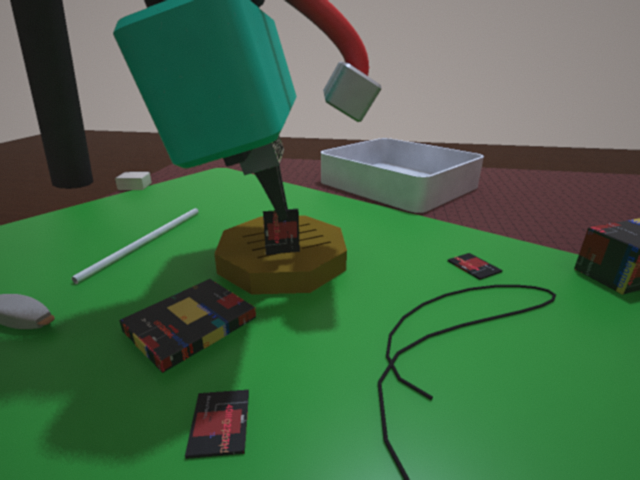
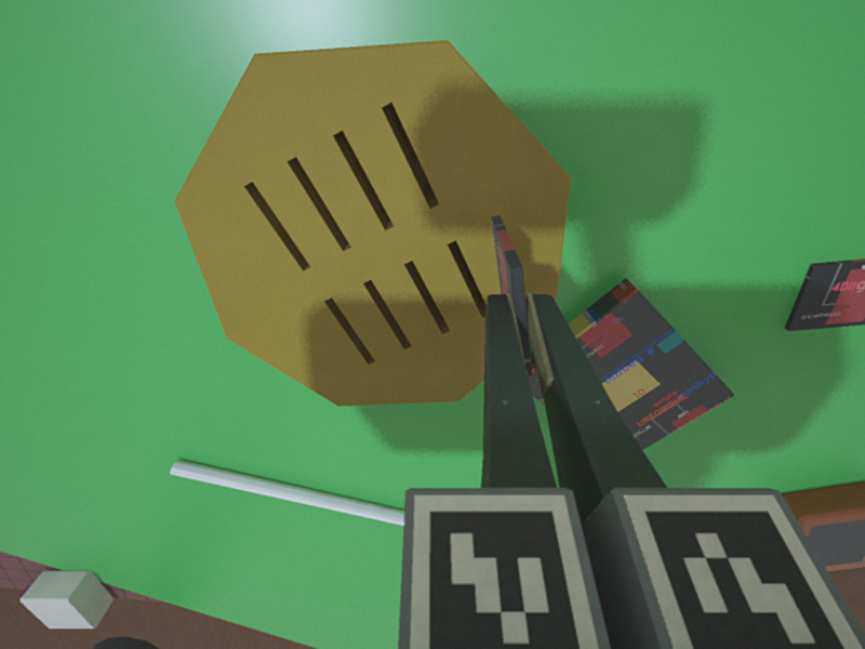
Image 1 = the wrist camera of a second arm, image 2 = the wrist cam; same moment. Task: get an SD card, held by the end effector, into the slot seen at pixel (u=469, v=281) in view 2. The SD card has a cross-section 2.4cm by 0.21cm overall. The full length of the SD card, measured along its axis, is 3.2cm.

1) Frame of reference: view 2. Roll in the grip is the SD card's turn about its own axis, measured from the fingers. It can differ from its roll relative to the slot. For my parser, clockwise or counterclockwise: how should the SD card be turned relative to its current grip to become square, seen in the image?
clockwise
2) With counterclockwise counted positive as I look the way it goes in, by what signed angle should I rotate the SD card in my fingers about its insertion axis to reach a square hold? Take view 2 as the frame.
-12°
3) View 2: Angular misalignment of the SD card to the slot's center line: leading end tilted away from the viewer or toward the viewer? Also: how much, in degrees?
0°
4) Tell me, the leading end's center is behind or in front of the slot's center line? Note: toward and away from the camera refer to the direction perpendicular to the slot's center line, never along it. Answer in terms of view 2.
in front
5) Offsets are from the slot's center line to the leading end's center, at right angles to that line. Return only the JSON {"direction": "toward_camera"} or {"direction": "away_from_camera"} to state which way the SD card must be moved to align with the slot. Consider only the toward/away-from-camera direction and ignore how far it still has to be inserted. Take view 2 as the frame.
{"direction": "away_from_camera"}
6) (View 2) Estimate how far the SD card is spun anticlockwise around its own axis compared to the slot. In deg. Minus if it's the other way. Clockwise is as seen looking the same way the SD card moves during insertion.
-14
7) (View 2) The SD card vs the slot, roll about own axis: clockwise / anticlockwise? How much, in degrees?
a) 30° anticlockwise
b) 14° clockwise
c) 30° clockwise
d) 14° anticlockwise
b
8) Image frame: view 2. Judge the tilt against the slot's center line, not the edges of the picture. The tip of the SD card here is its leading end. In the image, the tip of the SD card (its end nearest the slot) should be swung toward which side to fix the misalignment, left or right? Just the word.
left
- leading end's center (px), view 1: (282, 252)
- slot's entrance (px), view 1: (273, 254)
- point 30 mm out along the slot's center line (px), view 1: (271, 216)
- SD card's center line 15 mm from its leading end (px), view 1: (281, 233)
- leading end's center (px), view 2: (501, 262)
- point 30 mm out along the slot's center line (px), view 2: (481, 340)
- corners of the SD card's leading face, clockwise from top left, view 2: (491, 216), (499, 214), (509, 302), (502, 303)
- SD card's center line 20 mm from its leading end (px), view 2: (512, 298)
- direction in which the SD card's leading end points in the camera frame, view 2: [0.03, -0.52, 0.86]
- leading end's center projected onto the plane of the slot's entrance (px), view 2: (498, 255)
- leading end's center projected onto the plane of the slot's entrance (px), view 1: (283, 259)
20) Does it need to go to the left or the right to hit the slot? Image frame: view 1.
left
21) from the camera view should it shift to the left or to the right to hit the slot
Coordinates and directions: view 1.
to the left
